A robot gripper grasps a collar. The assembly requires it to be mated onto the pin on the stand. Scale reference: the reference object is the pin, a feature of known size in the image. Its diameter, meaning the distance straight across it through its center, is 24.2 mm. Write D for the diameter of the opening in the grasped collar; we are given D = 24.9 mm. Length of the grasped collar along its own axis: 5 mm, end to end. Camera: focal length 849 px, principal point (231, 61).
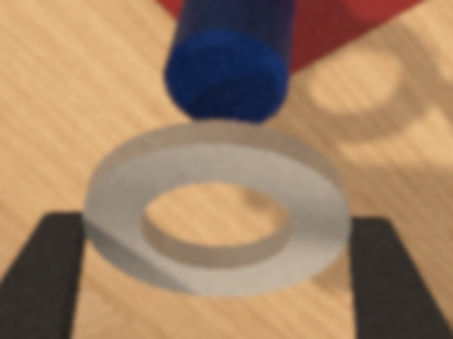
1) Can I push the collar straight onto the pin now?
No. Tilt the collar's rear end 6° to the left and 9° nearer to the camera, pivoting on its leading end. Shift the collar 2 mm to the left and 4 mm nearer to the camera. Then slide it straight on.
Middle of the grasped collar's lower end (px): (217, 204)
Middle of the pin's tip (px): (224, 89)
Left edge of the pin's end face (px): (171, 80)
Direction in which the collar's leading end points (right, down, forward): [0.02, -0.71, 0.70]
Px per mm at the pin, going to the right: 5.3
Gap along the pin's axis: 26 mm
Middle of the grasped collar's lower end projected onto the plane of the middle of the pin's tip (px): (233, 107)
